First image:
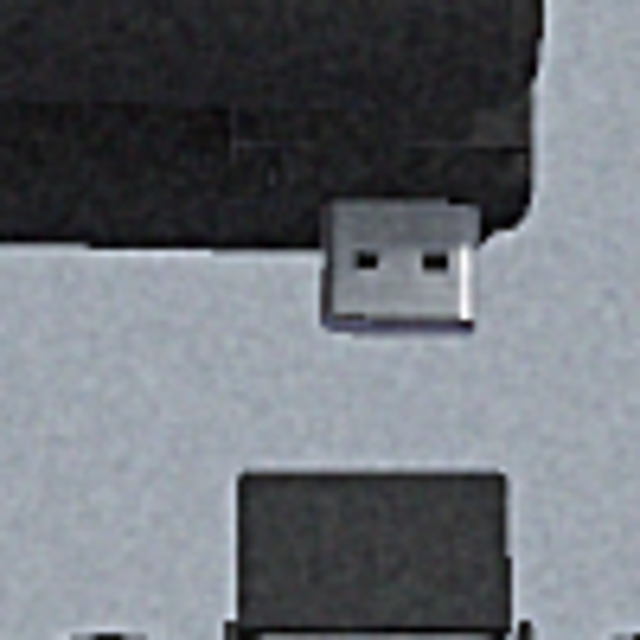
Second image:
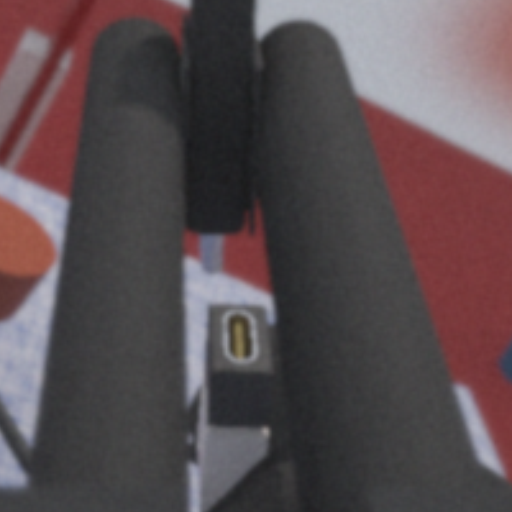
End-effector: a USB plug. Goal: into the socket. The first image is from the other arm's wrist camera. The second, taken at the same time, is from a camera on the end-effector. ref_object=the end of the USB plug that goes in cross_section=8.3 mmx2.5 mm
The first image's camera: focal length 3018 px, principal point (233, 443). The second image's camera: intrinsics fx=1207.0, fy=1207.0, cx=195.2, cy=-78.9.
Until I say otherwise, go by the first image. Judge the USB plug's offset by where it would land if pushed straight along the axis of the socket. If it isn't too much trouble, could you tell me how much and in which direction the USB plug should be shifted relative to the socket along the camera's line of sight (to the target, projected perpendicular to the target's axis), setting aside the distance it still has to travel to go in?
4.3 mm toward the camera
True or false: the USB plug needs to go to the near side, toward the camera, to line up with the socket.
True
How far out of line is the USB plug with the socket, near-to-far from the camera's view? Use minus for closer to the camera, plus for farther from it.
+4.3 mm
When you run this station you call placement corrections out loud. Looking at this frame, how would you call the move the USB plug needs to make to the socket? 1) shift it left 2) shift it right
1
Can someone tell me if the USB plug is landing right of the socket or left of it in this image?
It's landing right of it.
